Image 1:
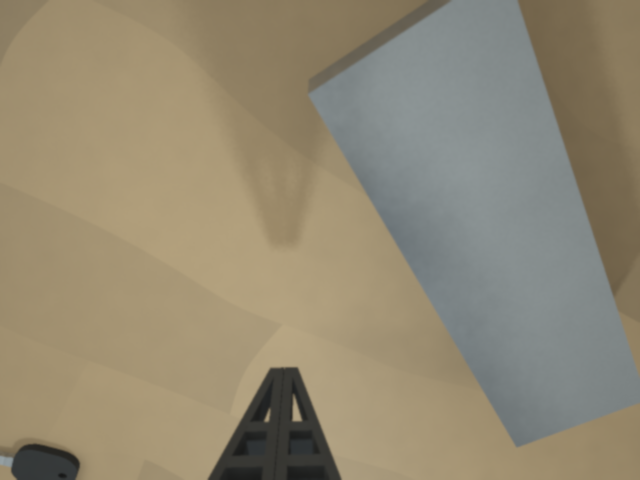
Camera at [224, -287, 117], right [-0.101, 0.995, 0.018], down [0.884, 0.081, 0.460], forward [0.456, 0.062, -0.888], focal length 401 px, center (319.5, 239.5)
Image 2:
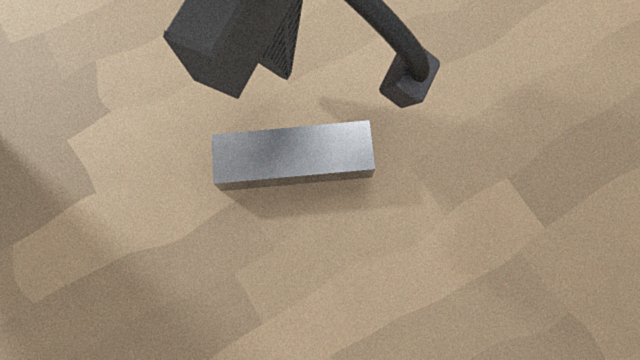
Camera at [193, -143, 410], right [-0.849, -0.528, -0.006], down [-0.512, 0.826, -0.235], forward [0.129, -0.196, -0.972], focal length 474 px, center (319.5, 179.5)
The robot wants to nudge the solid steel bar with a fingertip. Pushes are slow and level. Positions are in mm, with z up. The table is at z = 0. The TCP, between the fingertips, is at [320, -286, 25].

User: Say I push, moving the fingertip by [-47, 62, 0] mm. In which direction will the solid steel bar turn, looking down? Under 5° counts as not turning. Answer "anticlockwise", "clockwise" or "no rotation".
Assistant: no rotation

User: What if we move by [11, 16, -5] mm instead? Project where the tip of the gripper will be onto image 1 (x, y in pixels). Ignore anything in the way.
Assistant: [329, 390]

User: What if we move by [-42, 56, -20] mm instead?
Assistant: [471, 243]

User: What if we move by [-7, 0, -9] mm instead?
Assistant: [287, 339]

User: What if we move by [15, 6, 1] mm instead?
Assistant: [299, 411]
